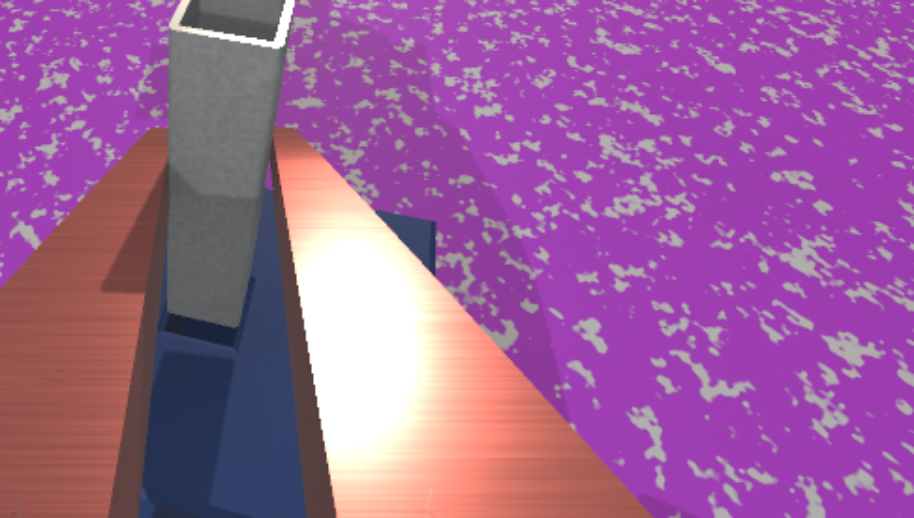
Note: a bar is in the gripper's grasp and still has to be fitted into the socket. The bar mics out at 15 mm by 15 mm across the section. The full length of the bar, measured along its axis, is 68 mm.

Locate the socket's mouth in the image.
(207, 304)
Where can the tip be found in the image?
(210, 289)
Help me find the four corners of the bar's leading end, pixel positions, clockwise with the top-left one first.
(184, 252), (251, 267), (238, 328), (165, 311)
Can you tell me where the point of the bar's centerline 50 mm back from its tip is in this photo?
(226, 108)
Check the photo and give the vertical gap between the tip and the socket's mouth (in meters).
0.0096 m
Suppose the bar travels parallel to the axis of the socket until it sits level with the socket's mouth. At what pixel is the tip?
(210, 310)
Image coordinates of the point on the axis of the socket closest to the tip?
(206, 282)
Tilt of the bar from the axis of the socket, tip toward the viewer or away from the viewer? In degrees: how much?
Toward, 3°
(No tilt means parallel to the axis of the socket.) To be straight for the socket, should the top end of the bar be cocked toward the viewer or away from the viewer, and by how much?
Toward the viewer, 3°
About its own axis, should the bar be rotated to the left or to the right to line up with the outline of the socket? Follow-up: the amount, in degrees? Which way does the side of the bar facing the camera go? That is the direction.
Left, 2°
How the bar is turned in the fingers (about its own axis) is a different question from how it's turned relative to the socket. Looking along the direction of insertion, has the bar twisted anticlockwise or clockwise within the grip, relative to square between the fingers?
clockwise
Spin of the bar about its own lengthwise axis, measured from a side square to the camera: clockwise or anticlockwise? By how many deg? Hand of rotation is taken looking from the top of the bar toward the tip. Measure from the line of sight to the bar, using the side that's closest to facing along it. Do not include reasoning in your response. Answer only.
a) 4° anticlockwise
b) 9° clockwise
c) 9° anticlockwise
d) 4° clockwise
b
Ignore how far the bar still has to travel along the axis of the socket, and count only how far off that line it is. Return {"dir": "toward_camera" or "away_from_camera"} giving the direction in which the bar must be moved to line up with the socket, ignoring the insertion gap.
{"dir": "away_from_camera"}
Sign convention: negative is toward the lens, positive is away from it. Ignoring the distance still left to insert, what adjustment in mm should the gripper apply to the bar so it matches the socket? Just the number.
1.6
